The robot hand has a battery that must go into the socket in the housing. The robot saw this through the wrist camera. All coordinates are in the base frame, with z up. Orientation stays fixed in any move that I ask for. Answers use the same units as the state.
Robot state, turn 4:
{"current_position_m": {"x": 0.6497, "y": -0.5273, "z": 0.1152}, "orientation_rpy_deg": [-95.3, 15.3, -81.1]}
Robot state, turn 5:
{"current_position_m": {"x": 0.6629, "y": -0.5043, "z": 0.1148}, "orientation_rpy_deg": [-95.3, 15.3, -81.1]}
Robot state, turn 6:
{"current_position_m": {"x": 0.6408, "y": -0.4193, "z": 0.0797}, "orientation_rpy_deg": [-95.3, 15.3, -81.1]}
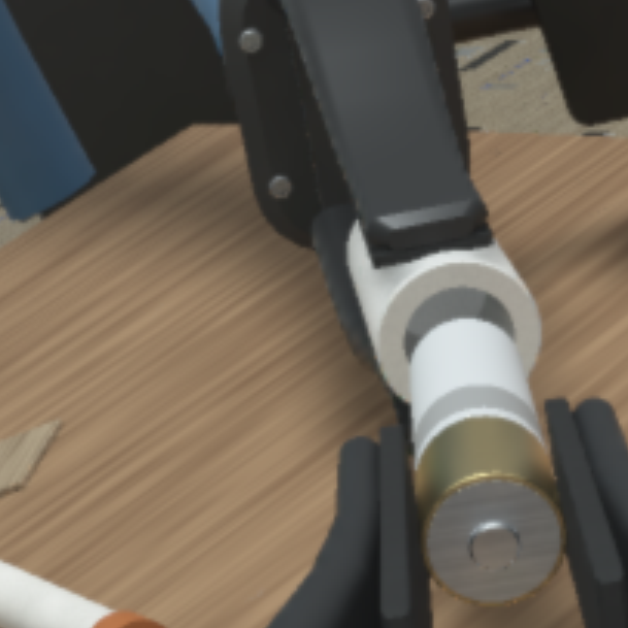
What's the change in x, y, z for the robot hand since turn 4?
{"x": -0.0089, "y": 0.1080, "z": -0.0355}
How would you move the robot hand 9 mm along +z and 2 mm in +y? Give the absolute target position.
{"x": 0.6408, "y": -0.4173, "z": 0.0887}
